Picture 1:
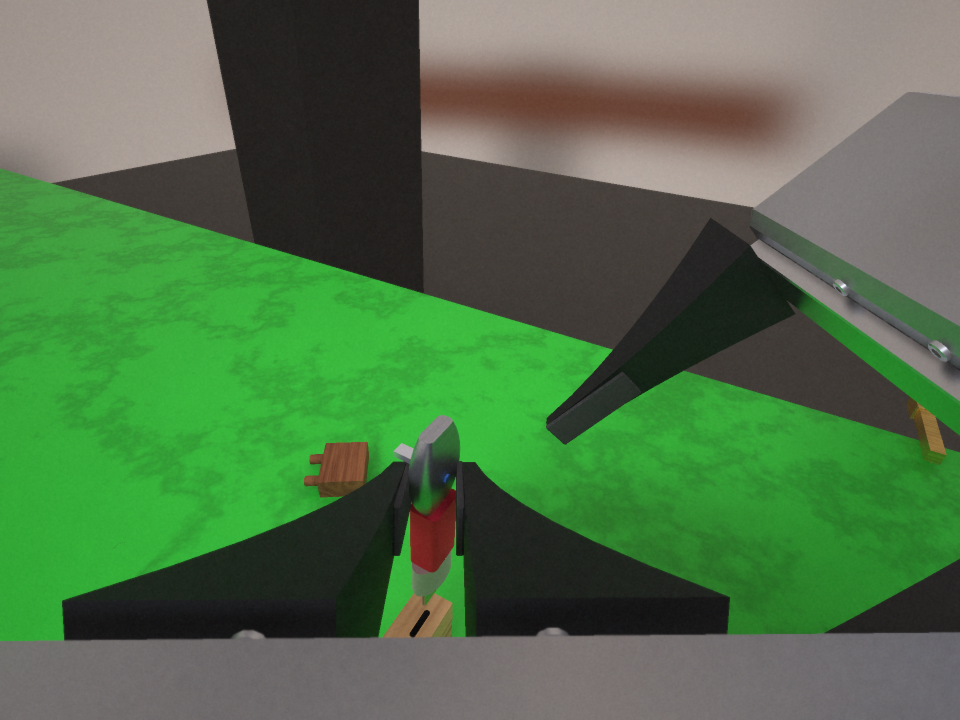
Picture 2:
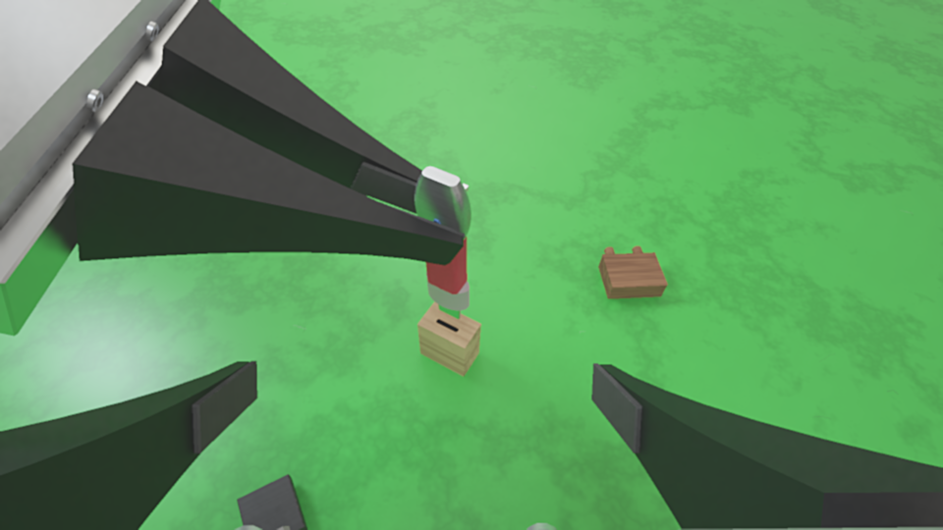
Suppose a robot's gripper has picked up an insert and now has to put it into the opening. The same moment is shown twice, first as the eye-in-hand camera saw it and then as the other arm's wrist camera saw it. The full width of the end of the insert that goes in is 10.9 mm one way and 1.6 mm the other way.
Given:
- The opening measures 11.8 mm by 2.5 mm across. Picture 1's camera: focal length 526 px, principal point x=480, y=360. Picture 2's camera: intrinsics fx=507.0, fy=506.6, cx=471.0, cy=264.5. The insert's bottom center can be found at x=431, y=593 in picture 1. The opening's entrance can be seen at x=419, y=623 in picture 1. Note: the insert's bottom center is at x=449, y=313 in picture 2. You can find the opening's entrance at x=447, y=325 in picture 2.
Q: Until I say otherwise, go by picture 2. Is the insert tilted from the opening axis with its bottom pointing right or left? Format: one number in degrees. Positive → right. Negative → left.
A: 2
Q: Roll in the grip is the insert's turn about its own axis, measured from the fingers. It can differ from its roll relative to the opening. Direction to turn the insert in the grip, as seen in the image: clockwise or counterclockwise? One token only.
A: counterclockwise
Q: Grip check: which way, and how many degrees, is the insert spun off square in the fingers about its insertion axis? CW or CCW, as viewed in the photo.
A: CW 30°
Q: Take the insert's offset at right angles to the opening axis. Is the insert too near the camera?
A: Yes
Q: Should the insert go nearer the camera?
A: No
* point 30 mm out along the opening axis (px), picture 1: x=418, y=573
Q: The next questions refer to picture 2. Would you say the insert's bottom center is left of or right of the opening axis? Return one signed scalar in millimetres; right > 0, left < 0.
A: 1.1
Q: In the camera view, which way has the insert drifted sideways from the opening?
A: To the right
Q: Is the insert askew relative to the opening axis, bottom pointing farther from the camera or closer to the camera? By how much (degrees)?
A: farther, 1°
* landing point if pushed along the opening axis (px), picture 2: x=449, y=333
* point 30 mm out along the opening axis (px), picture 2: x=446, y=286
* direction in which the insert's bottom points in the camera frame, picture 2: [0.00, 0.62, 0.79]
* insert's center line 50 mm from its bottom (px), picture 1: x=434, y=499
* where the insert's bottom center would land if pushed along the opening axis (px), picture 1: x=431, y=620
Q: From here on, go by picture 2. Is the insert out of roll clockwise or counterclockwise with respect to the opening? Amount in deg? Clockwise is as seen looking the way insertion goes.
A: 0°
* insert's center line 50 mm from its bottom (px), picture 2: x=444, y=237
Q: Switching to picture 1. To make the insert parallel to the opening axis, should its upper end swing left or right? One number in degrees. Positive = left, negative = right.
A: 1
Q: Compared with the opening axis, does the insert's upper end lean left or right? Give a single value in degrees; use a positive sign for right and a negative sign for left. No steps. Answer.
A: 1
